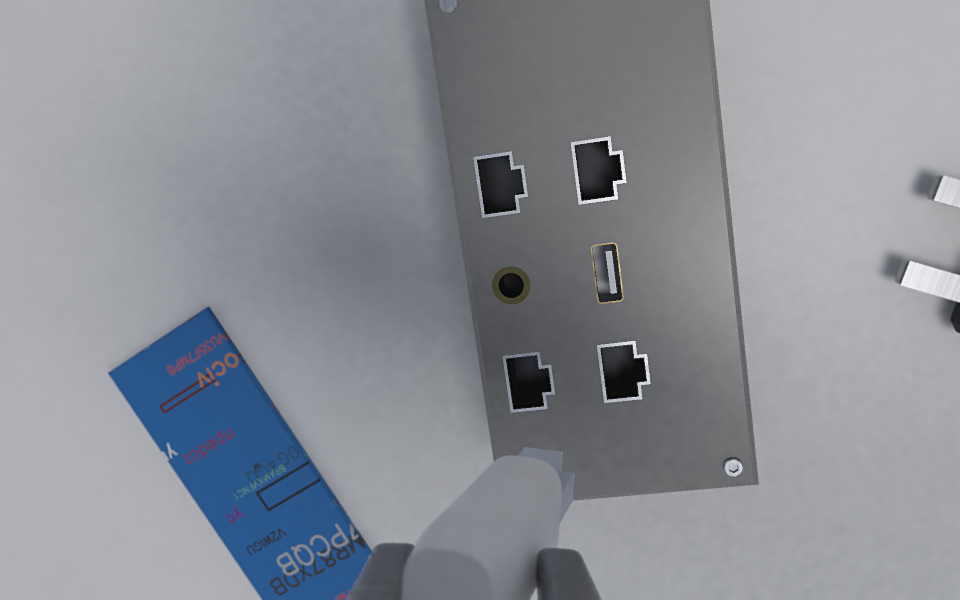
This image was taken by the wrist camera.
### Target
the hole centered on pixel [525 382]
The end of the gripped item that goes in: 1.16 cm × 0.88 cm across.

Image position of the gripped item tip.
[542, 481]
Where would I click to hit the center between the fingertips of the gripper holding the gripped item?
[477, 564]
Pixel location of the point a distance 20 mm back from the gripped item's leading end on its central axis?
[514, 519]
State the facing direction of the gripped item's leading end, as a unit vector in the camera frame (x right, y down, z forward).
[0.28, -0.08, 0.96]
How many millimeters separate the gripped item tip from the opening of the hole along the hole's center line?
50.9 mm
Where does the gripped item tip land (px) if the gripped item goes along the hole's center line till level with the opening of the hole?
[555, 398]
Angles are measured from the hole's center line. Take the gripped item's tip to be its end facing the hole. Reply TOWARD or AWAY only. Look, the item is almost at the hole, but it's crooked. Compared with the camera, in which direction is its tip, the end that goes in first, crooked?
AWAY
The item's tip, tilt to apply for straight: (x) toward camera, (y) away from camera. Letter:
x
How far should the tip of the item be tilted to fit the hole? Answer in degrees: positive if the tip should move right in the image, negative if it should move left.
-9°
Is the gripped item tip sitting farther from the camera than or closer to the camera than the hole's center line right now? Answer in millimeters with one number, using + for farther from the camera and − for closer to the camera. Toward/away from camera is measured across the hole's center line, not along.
2.1
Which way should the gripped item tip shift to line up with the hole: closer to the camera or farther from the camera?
closer
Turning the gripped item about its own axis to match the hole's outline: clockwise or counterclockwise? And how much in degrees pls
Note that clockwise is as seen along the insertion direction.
10° counterclockwise
